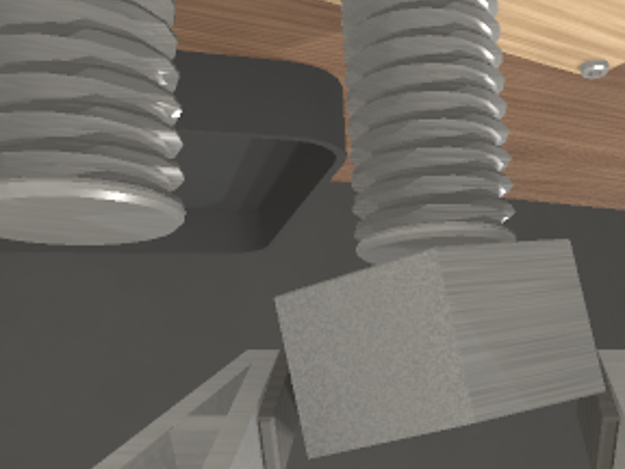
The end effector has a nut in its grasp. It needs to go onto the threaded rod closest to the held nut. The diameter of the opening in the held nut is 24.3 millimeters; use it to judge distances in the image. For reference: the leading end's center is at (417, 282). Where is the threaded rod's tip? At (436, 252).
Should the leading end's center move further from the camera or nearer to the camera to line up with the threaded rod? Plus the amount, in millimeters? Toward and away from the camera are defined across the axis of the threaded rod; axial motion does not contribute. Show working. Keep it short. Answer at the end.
Leading end at (417, 282), threaded rod at (436, 252)
Gap along the axis ≈ 4.9 mm
Pushed straight on, it lands at (414, 248)
Its miss has a component of 5.7 px nearer to the camera
Scale that way ≈ 1.39 px/mm
Offset = 5.7 / 1.39 = 4.1 mm
=> further, 4.1 mm
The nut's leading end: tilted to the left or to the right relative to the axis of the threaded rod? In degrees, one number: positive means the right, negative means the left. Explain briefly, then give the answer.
Leading end at (417, 282)
20 mm back along its center line: (448, 422)
If it were straight, that would be at (426, 426)
The difference has a component of 22.0 px to the right
At about 7.24 px/mm, that's 22.0 / 7.24 = 3.0 mm
Its tail end leans asin(3.0 / 20) = 9° that way, so its leading end points to the left
=> -9
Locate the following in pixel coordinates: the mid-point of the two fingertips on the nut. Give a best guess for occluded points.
(438, 381)
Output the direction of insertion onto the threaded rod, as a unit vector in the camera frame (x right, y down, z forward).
[-0.07, -1.00, 0.07]
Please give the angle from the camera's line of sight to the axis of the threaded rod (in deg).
79°
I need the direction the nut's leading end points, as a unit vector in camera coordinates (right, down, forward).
[-0.22, -0.97, 0.07]
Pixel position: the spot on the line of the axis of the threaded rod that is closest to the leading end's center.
(438, 286)
